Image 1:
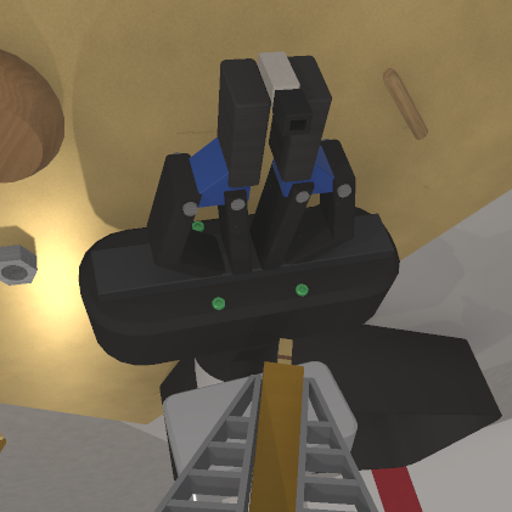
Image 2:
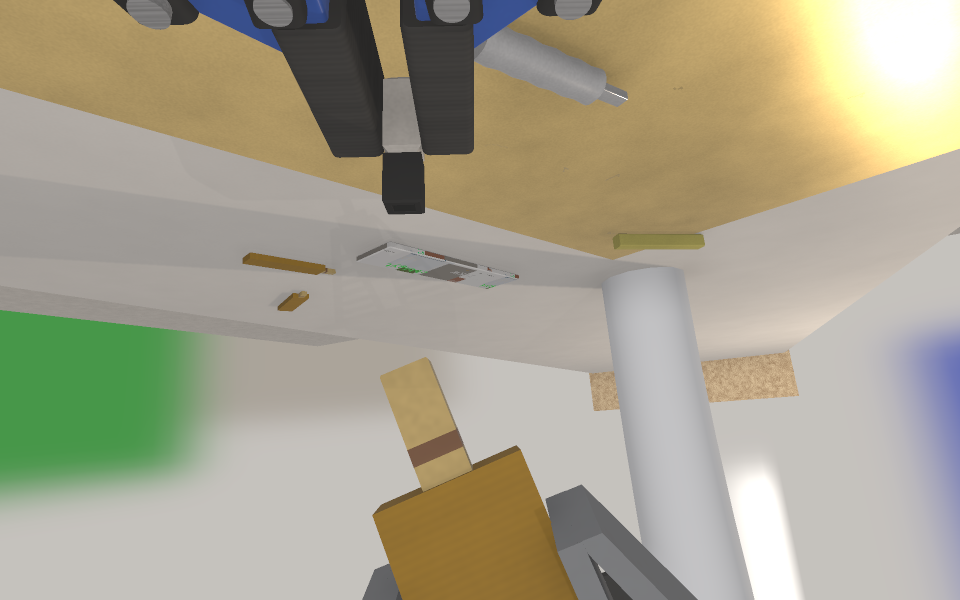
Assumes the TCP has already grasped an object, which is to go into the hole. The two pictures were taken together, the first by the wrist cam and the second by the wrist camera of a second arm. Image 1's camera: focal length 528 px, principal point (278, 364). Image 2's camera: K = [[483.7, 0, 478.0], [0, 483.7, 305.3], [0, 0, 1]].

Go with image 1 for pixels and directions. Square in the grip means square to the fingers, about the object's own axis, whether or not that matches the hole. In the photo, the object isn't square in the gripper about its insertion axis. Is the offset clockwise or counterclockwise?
Clockwise
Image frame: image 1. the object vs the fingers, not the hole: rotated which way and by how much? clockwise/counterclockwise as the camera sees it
clockwise, 8°
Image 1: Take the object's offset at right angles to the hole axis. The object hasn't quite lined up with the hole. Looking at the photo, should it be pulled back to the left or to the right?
It should be pulled back to the right.
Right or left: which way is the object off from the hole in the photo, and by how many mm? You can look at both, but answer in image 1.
Left, 24.2 mm
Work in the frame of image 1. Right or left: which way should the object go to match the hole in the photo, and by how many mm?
Right, 24.2 mm
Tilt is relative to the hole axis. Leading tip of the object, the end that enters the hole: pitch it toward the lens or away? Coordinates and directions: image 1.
Toward the lens
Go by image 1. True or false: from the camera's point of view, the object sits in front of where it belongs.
False
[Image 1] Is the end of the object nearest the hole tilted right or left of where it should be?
right
